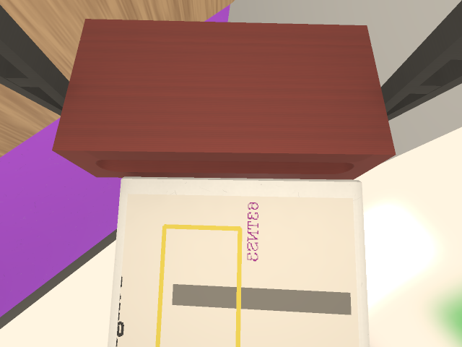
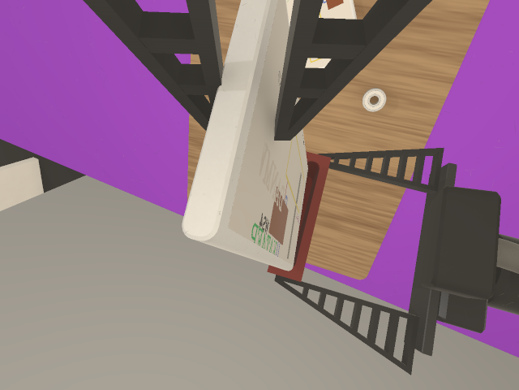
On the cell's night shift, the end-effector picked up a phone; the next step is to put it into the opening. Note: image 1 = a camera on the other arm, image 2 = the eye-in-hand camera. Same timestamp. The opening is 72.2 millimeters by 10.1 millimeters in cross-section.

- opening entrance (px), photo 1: (226, 167)
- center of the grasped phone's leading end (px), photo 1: (237, 179)
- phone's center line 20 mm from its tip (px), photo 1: (235, 249)
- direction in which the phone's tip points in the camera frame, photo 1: [0.02, -0.99, 0.13]
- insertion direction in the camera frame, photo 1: [0.00, -0.95, 0.31]
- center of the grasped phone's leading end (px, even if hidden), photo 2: (295, 215)
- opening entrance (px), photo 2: (300, 212)
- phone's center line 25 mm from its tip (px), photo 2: (291, 204)
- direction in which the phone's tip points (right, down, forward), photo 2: [0.21, 0.30, 0.93]
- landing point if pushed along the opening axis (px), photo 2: (295, 215)
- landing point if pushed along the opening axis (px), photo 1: (237, 170)

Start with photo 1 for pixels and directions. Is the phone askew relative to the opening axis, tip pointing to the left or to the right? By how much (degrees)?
1 degree right

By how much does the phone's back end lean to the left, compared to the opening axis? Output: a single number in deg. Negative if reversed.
1

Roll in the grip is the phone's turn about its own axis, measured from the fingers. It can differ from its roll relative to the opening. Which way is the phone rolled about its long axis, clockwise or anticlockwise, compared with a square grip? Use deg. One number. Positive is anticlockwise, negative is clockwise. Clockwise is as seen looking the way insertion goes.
-11

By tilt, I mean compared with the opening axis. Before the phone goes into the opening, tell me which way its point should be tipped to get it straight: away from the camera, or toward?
Away

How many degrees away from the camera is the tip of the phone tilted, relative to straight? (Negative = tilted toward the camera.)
-11°

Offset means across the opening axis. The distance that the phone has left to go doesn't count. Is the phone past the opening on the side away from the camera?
Yes

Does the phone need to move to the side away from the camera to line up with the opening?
No

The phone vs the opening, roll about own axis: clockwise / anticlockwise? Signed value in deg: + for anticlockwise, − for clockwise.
6

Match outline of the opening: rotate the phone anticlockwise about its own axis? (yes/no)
no
